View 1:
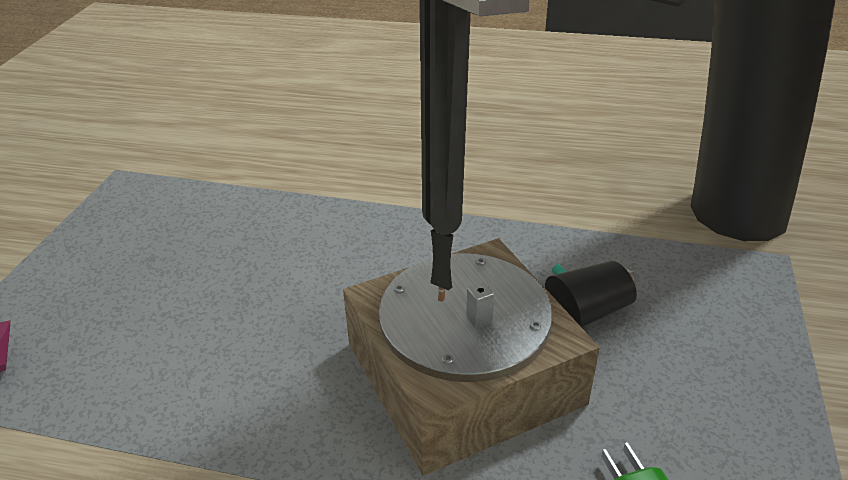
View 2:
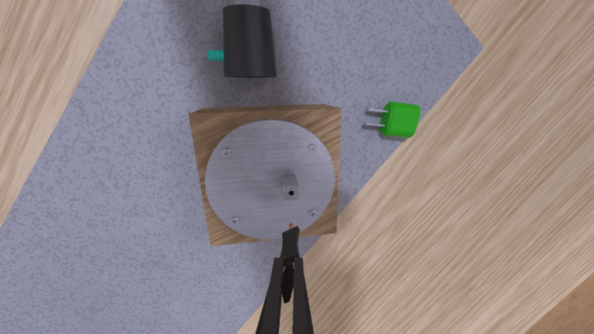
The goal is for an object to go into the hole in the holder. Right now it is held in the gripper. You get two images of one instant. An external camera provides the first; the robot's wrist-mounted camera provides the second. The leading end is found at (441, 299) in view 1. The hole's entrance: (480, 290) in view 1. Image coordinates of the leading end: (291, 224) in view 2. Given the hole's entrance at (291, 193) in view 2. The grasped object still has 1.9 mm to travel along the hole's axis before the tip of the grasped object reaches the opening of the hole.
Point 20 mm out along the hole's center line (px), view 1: (482, 260)
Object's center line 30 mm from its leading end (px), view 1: (441, 248)
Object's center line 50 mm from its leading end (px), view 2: (288, 276)
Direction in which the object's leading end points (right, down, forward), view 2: [0.00, -0.24, 0.97]
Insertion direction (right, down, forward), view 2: [-0.14, -0.32, 0.94]
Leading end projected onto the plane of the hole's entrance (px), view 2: (290, 223)
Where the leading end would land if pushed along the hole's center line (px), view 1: (441, 302)
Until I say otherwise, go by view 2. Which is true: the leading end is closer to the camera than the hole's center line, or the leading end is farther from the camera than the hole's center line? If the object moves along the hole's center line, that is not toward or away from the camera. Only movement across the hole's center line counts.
Farther
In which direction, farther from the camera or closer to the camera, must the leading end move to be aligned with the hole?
Closer
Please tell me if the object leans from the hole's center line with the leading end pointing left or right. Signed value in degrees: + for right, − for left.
7.1
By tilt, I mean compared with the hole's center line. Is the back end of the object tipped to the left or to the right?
left
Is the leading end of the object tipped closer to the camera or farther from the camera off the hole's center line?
Farther
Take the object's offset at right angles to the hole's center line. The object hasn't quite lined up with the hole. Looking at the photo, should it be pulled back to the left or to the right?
It should be pulled back to the right.
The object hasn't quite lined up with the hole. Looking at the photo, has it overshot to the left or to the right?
It has overshot to the left.
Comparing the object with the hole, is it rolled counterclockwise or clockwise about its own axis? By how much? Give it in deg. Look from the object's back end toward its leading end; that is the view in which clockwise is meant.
Unclear from this view: somewhere between 11.0° counterclockwise and 53.0° counterclockwise. I'd look again from closer, or from another side.
